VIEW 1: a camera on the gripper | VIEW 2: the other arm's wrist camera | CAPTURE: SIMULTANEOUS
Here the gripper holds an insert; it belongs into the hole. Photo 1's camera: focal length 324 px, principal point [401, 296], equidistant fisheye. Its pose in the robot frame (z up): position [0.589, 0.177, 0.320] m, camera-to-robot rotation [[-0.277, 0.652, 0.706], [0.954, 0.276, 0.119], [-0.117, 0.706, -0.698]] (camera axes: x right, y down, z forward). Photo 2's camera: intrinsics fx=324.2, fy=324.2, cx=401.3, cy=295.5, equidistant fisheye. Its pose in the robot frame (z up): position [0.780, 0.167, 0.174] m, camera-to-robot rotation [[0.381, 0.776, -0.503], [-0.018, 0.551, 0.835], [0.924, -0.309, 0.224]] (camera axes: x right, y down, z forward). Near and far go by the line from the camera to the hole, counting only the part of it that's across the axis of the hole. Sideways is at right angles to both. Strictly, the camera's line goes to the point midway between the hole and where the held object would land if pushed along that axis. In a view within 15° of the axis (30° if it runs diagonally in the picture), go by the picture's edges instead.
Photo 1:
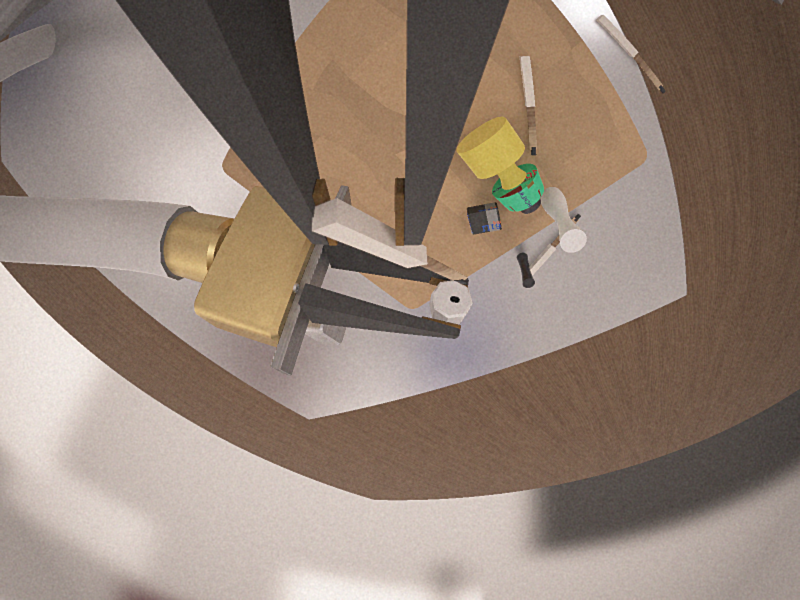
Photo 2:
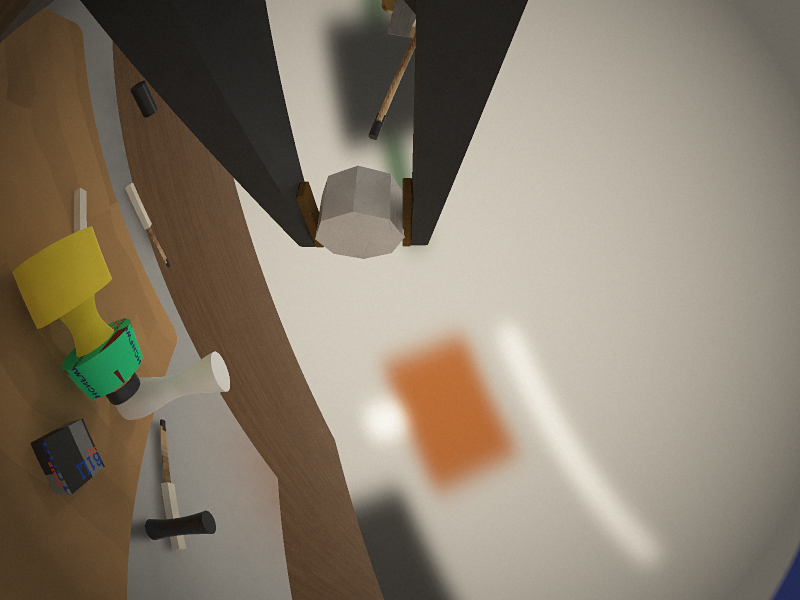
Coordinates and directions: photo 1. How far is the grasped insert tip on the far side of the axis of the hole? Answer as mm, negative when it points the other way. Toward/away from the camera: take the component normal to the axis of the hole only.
-0.7
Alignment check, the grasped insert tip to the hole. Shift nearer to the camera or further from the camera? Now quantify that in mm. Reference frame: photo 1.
0.7 mm further
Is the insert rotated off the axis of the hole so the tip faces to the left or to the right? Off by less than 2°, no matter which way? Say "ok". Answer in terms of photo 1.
right
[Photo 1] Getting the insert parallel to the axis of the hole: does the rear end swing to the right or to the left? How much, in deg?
22° right
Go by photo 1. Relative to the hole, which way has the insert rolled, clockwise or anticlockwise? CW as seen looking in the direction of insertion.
anticlockwise
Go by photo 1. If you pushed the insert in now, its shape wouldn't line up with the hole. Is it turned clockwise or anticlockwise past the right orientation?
It's turned anticlockwise past it.
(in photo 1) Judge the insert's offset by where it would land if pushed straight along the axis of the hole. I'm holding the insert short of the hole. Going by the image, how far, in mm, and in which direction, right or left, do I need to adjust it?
0.7 mm, left
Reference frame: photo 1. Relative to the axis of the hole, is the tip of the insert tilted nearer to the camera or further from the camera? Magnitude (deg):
26° further
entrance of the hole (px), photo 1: [454, 299]
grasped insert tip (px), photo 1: [463, 280]
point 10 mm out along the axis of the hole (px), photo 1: [457, 292]
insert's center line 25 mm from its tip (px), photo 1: [443, 270]
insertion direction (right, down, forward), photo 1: [0.00, 0.39, 0.92]
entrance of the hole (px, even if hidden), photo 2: [365, 194]
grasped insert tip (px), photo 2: [372, 137]
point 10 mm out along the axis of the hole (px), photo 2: [367, 169]
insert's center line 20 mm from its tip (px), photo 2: [392, 89]
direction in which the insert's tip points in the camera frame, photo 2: [-0.33, 0.94, 0.12]
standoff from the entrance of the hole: 26.1 mm
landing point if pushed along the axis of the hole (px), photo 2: [368, 195]
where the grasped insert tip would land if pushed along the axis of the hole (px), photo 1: [455, 300]
